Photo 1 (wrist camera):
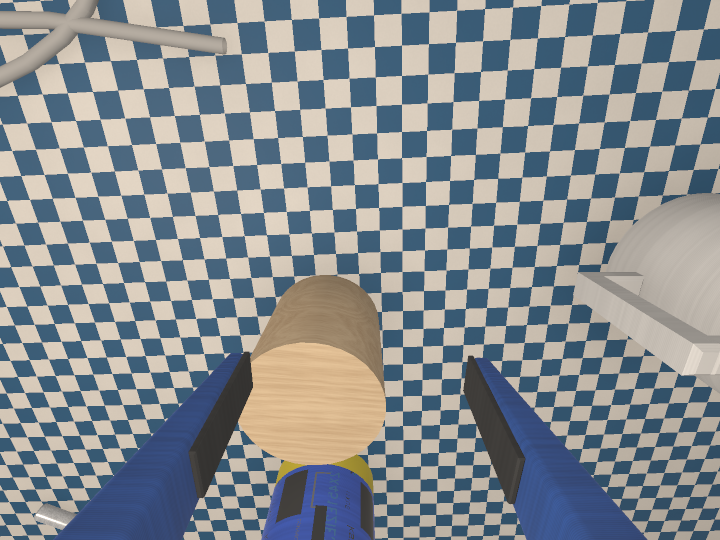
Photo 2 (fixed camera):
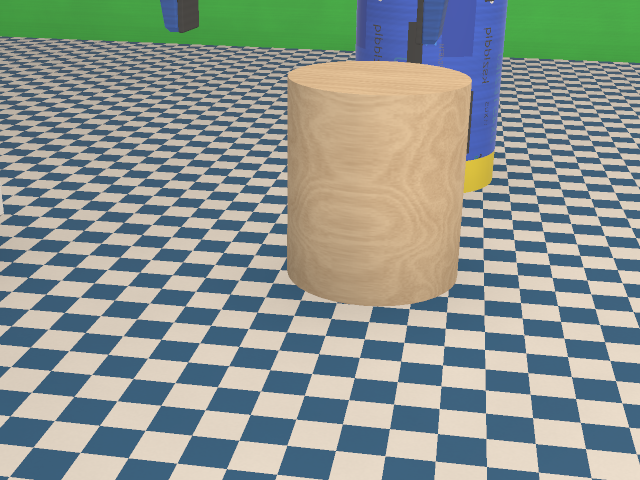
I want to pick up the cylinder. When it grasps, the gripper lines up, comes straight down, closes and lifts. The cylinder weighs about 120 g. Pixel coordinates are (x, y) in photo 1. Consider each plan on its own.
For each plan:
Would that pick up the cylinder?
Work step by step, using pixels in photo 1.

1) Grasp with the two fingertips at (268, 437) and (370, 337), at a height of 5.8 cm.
Way in: clear.
The fingers overlap it by 1.1 cm from their tips.
Width at the pads: 5.9 cm
Once gripped, the pads press on it head-on.
Weight: about 120 g
Center of mass: (320, 358), 0.1 cm horizontally from the middle of where it's gripped
The pads can hold that.
Answer: Yes

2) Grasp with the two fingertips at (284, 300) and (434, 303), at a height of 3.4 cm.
Way in: a finger hits the cylinder at (265, 351).
Answer: No

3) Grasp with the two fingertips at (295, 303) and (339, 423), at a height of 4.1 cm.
Way in: clear.
The fingers overlap it by 2.8 cm from their tips.
Width at the pads: 5.9 cm
Once gripped, the pads press on it head-on.
Weight: about 120 g
Center of mass: (320, 358), 0.1 cm horizontally from the middle of where it's gripped
The pads can hold that.
Answer: Yes

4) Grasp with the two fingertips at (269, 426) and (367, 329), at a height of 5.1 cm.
Way in: clear.
The fingers overlap it by 1.8 cm from their tips.
Width at the pads: 5.9 cm
Once gripped, the pads press on it head-on.
Weight: about 120 g
Center of mass: (320, 358), 0.1 cm horizontally from the middle of where it's gripped
The pads can hold that.
Answer: Yes

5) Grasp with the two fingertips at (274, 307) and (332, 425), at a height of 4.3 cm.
Way in: clear.
The fingers overlap it by 2.6 cm from their tips.
Width at the pads: 5.9 cm
Once gripped, the pads press on it head-on.
Weight: about 120 g
Center of mass: (320, 358), 0.6 cm horizontally from the middle of where it's gripped
The pads can hold that.
Answer: Yes
